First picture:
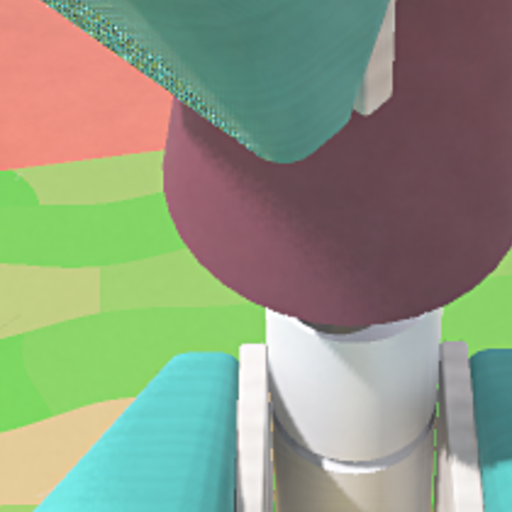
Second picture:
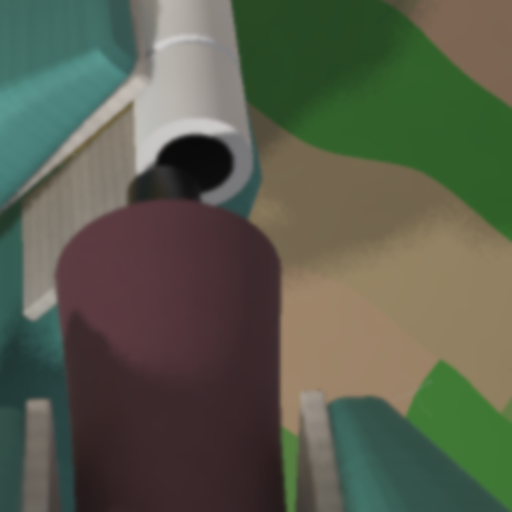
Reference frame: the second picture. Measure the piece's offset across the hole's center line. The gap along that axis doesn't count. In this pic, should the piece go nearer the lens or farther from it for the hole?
Nearer

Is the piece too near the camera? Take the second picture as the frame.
No

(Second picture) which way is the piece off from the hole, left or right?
left

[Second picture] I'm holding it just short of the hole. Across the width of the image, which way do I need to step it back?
To the right.

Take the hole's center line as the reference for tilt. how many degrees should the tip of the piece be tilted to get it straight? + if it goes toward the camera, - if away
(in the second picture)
-4°
